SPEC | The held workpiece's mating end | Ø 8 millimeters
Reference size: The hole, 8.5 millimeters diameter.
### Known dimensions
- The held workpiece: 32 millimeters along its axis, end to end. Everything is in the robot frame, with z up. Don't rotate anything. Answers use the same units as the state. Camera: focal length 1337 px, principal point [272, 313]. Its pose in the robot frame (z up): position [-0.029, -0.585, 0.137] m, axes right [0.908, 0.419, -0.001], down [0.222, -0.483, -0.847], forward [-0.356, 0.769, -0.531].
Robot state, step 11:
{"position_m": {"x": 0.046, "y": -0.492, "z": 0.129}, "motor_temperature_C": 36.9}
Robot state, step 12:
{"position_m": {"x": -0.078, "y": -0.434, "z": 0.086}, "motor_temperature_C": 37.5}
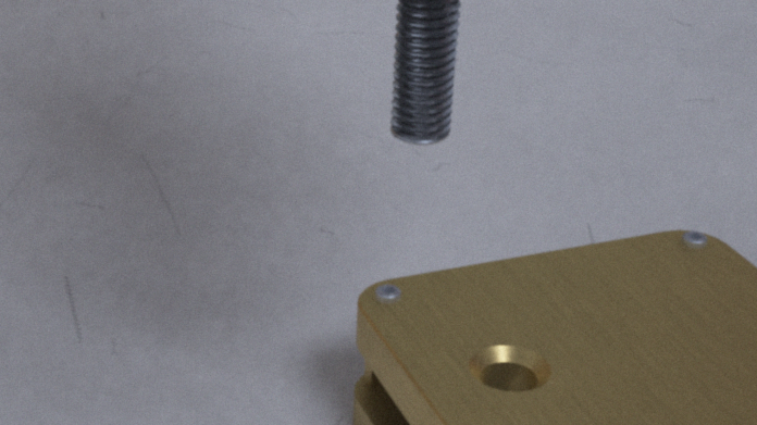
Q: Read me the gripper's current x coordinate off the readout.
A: -0.078 m
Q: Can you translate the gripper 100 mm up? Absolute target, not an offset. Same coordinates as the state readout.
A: {"x": -0.078, "y": -0.434, "z": 0.186}
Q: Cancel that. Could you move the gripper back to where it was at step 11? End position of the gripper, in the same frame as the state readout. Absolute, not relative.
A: {"x": 0.046, "y": -0.492, "z": 0.129}
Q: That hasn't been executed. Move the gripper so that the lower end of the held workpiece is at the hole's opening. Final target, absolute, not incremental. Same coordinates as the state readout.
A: {"x": -0.065, "y": -0.425, "z": 0.047}
